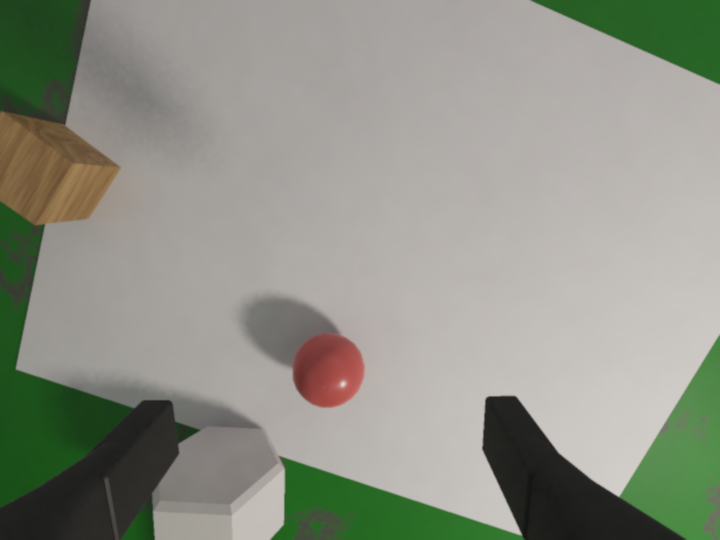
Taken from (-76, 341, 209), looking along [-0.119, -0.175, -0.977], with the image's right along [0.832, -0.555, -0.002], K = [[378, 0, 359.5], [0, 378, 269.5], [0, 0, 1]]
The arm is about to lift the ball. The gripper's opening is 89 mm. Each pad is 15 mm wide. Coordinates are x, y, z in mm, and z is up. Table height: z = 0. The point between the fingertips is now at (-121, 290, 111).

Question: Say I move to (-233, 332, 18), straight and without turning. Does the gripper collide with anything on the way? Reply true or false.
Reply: false
